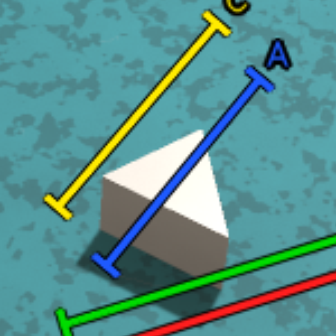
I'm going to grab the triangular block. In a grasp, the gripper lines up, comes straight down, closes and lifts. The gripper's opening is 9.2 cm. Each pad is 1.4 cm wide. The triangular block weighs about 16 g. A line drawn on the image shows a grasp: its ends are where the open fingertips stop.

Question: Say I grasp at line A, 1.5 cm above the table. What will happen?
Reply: It's held firmly, and lifts cleanly.
